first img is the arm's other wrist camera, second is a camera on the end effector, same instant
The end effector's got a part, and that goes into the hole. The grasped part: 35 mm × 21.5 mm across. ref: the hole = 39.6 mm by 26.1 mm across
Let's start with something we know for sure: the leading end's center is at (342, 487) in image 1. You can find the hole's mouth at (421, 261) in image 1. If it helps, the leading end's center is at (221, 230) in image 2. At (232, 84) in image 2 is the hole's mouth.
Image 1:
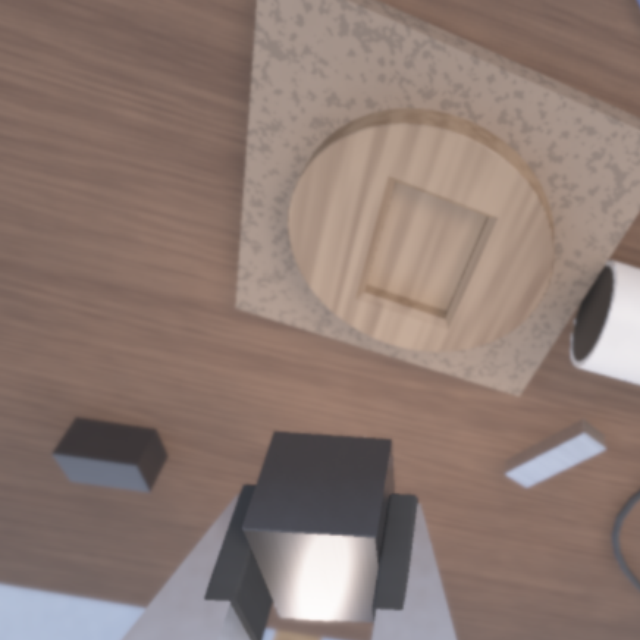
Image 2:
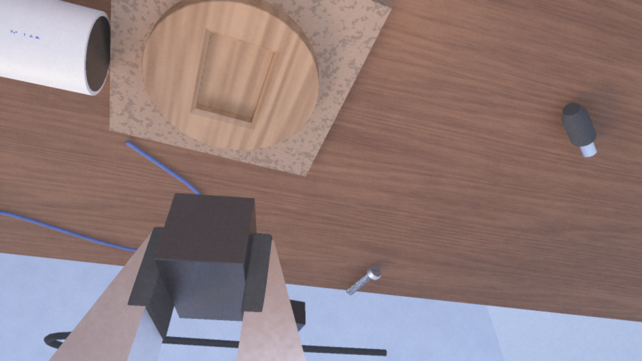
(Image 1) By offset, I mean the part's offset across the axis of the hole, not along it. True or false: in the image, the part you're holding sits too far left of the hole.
True
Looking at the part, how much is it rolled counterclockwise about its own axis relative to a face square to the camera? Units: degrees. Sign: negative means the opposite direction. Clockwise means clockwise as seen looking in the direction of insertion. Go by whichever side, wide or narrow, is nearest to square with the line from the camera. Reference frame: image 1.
12
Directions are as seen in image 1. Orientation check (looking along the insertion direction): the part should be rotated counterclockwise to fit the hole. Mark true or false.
False
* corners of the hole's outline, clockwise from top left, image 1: (394, 185), (488, 221), (444, 323), (362, 296)
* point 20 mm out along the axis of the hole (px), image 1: (410, 306)
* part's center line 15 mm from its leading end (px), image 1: (328, 553)
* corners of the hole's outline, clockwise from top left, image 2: (210, 34), (274, 54), (251, 125), (195, 111)
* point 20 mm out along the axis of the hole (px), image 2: (227, 113)
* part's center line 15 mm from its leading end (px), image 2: (211, 275)
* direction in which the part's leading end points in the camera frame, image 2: [0.02, -0.75, 0.66]
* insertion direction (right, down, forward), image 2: [-0.03, -0.73, 0.68]
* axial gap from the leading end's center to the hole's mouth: 77.4 mm
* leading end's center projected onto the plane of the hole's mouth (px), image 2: (244, 84)
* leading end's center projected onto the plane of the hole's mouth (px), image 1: (403, 260)
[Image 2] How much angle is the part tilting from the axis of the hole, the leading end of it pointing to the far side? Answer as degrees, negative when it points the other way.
-2
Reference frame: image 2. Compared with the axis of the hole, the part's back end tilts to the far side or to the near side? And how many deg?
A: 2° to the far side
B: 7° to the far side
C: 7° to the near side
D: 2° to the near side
A
